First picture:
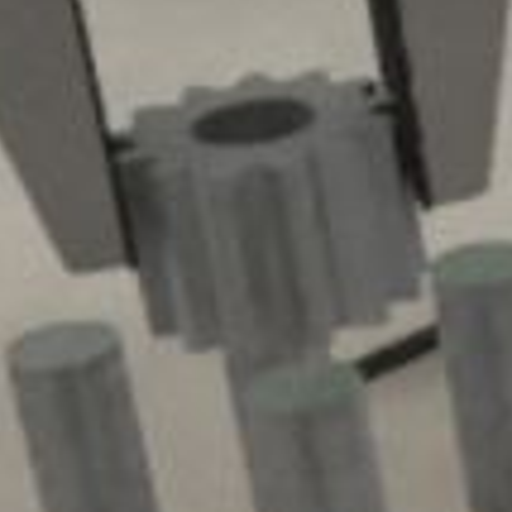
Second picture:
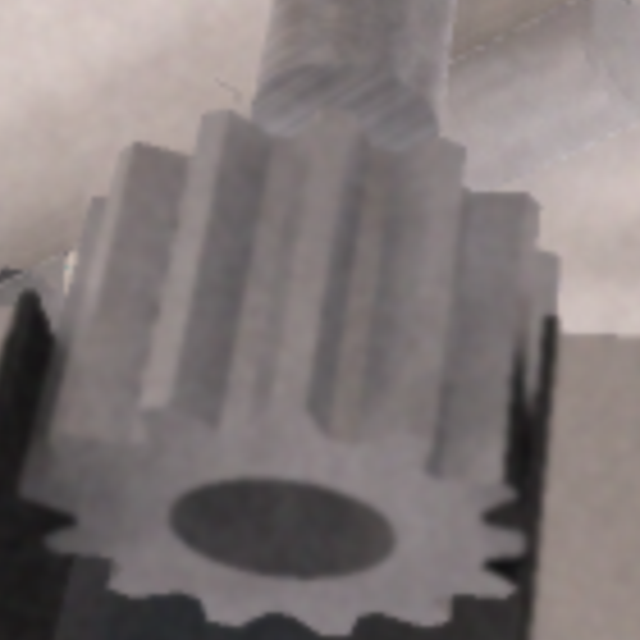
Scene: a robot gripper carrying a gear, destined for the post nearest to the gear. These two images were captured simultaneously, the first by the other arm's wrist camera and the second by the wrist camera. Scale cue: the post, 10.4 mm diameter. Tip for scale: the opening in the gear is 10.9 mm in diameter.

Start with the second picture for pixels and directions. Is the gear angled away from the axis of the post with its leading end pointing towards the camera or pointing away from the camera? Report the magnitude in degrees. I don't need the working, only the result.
0 deg

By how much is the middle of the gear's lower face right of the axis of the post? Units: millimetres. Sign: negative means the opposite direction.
0
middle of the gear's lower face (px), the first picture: (287, 296)
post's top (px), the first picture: (302, 384)
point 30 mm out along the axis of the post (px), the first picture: (239, 62)
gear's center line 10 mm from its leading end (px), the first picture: (266, 189)
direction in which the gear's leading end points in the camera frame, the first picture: [0.07, 0.87, 0.48]
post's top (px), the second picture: (345, 123)
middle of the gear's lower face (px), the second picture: (327, 250)
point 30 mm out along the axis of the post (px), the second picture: (261, 635)
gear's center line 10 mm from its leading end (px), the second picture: (301, 417)
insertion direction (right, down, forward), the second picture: [0.04, -0.80, 0.60]
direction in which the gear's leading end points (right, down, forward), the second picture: [0.04, -0.81, 0.59]
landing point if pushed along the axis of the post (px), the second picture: (348, 123)
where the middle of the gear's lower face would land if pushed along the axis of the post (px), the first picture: (304, 384)
